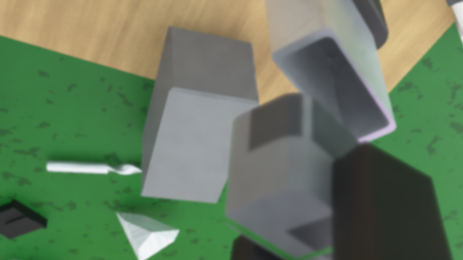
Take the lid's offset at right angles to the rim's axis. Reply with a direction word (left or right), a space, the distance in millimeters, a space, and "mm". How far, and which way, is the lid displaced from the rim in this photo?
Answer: left 4 mm

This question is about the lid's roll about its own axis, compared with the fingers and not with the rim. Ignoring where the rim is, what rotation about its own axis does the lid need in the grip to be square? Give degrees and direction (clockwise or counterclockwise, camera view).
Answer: 16° counterclockwise

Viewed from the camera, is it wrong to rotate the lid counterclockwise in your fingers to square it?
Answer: No

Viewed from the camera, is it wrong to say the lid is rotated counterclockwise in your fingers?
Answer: Yes

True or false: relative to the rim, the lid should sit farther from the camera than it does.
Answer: False

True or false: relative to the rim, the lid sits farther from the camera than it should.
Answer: True

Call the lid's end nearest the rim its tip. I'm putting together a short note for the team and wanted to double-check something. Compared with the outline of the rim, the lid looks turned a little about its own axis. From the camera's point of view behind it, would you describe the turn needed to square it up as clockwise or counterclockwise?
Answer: Clockwise

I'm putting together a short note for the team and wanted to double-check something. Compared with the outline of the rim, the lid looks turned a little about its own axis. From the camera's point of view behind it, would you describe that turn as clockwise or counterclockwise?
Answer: Counterclockwise

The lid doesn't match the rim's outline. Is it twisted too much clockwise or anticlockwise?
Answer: anticlockwise

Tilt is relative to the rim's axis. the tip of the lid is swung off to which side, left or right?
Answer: right
